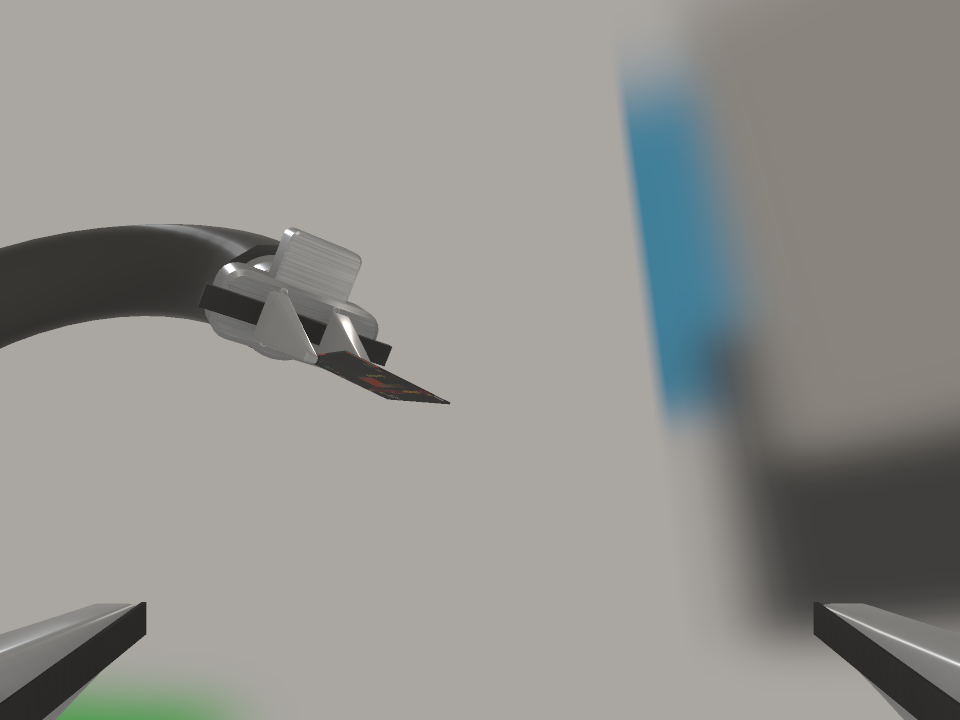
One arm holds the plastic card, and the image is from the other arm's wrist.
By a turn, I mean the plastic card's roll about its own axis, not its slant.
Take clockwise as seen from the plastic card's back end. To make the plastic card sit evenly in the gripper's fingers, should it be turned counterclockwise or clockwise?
clockwise

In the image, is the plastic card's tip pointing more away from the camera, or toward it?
toward

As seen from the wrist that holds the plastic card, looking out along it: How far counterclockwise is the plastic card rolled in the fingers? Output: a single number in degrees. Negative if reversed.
9
